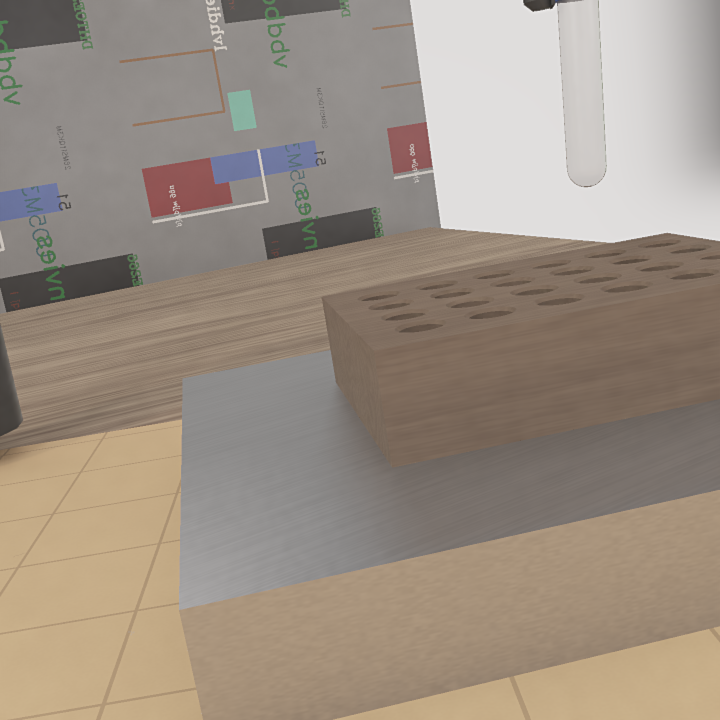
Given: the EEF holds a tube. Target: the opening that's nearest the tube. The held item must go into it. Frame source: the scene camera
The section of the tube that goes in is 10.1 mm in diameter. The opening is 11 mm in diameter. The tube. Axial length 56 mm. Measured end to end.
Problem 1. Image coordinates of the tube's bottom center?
(587, 186)

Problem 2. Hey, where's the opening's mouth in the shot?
(597, 278)

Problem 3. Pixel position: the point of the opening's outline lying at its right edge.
(618, 275)

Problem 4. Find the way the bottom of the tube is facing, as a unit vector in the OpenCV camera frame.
[0.11, 0.96, 0.24]

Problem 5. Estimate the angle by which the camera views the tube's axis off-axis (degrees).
85

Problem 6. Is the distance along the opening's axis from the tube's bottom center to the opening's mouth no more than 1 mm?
no

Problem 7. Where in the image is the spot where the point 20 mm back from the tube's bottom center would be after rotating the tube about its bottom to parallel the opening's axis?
(579, 108)

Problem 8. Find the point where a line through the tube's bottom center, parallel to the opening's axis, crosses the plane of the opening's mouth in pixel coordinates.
(597, 279)

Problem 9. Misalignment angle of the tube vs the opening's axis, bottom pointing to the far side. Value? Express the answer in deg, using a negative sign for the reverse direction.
0

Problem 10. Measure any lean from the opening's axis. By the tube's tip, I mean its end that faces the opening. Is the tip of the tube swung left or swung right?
It's swung left.
